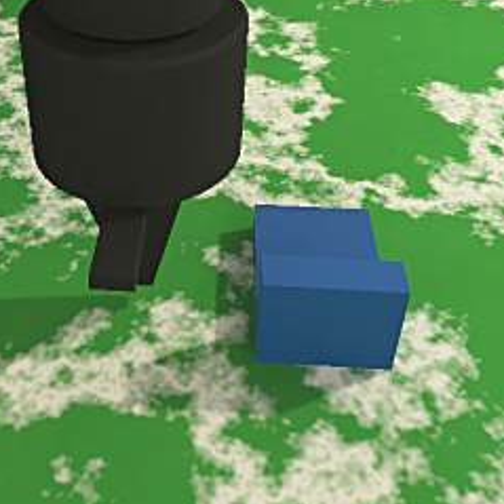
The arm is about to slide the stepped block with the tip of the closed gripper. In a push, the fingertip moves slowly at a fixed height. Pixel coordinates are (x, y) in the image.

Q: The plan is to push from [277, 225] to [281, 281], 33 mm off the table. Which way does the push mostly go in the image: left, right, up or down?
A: down

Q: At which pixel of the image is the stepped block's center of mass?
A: [319, 284]

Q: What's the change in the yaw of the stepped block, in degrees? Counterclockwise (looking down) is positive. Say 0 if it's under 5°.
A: 11
